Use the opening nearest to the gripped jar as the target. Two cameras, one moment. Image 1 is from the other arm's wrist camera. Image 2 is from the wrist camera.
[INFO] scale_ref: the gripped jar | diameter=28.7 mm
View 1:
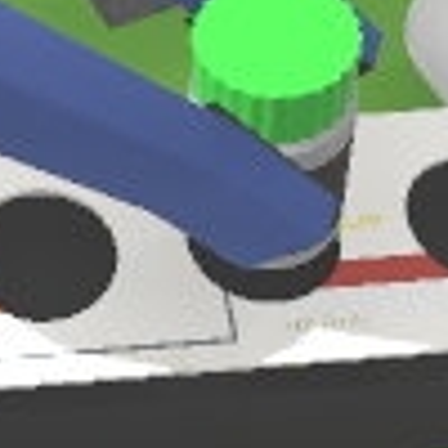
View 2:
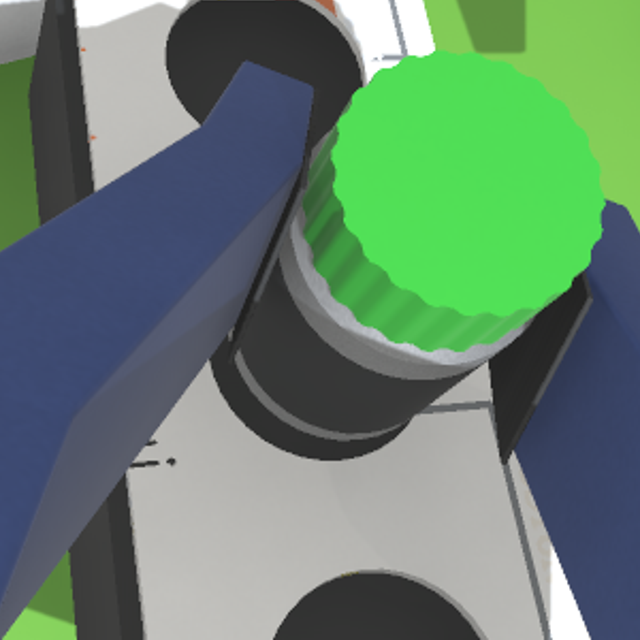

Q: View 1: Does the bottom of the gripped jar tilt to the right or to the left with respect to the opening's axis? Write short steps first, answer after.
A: Bottom at (264, 211)
50 mm back along its center line: (275, 38)
If it were straight, that would be at (308, 45)
The difference has a component of 33.9 px to the left
At about 6.25 px/mm, that's 33.9 / 6.25 = 5.4 mm
Its upper end leans asin(5.4 / 50) = 6° that way, so its bottom points to the right
So: right
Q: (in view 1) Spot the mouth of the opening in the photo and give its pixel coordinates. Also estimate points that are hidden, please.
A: (263, 235)
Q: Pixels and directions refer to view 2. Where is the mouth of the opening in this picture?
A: (320, 347)
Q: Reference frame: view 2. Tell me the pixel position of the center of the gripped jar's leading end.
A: (335, 330)
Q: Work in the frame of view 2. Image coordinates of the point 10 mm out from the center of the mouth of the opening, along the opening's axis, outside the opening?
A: (341, 318)
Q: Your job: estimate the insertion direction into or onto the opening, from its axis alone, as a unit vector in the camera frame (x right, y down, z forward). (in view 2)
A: [-0.26, 0.50, 0.82]
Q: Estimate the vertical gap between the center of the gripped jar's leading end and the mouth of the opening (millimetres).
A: 8.0 mm
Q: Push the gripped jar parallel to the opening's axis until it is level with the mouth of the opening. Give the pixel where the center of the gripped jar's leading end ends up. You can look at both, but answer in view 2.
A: (318, 353)
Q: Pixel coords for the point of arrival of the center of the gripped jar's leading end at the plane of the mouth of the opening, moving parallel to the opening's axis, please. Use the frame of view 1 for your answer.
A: (258, 233)
